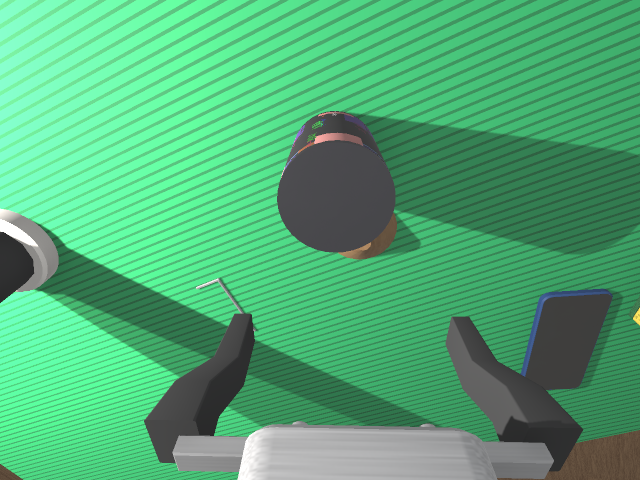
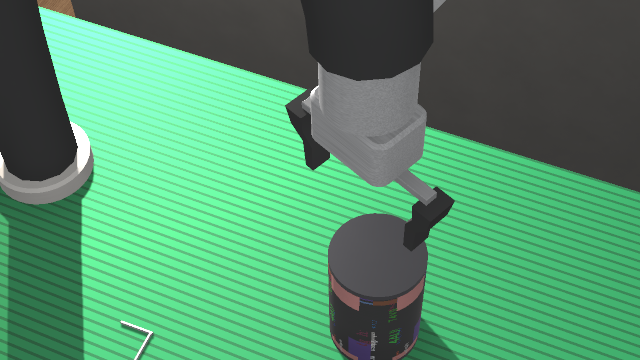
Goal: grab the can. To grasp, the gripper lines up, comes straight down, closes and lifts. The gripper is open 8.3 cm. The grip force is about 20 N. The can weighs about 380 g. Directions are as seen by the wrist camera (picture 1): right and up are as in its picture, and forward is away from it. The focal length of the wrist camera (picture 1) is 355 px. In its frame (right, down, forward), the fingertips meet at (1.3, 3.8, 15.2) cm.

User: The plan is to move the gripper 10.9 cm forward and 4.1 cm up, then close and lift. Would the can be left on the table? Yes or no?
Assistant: Yes

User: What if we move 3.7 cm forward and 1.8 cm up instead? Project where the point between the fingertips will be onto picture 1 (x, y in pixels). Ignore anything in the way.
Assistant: (344, 277)

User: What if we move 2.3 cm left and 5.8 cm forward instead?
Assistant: (302, 304)

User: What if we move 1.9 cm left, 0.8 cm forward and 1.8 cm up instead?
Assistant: (307, 284)

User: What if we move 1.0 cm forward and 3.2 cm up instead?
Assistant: (348, 254)

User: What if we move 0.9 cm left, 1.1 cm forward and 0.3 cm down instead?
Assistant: (328, 330)

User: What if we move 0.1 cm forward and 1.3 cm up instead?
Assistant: (350, 298)

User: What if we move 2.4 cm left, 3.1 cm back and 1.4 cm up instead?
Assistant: (288, 310)

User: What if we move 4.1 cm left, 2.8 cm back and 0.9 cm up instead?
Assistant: (240, 324)
